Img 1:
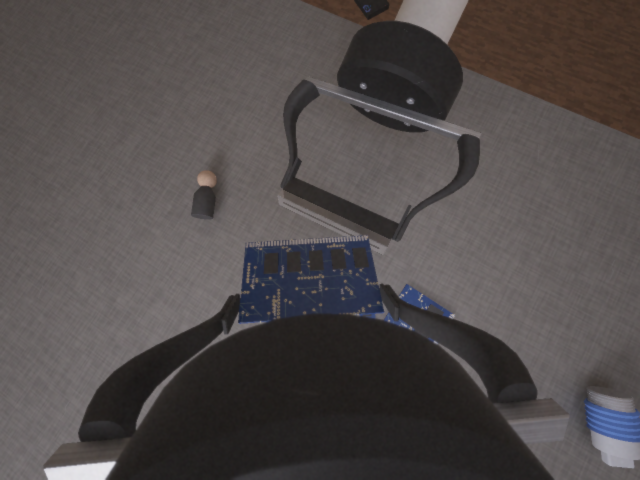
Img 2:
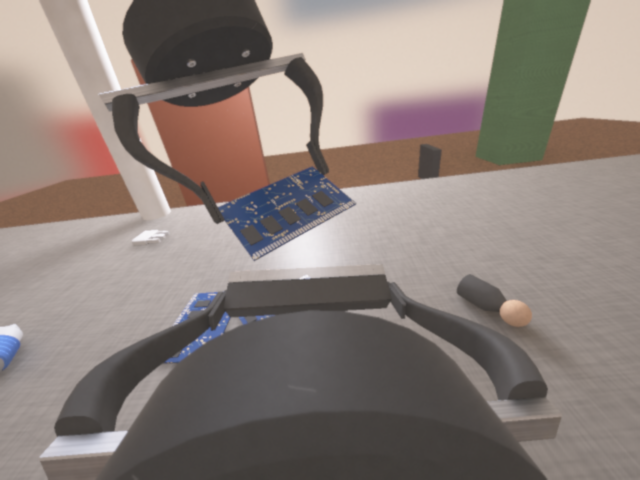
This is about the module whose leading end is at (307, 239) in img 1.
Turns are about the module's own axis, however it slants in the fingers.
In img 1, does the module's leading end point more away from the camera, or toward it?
Away
